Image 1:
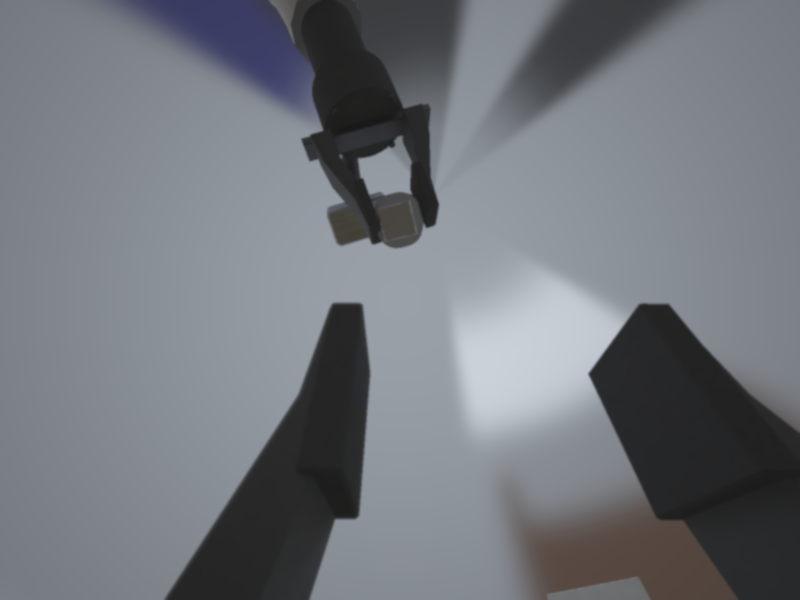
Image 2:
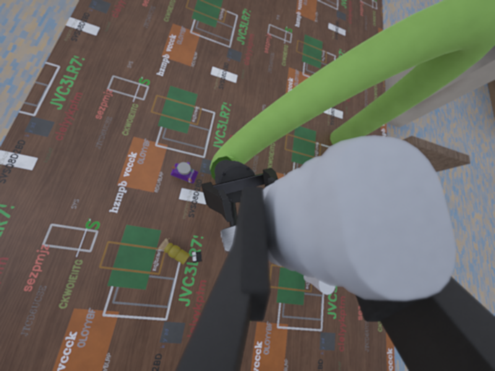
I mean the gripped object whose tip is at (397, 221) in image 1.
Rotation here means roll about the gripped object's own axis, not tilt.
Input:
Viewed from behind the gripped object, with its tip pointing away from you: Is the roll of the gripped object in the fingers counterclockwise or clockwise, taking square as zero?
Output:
Counterclockwise
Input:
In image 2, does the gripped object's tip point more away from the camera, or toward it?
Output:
Away
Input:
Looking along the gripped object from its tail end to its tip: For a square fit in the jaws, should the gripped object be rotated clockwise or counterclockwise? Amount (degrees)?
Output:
2° clockwise
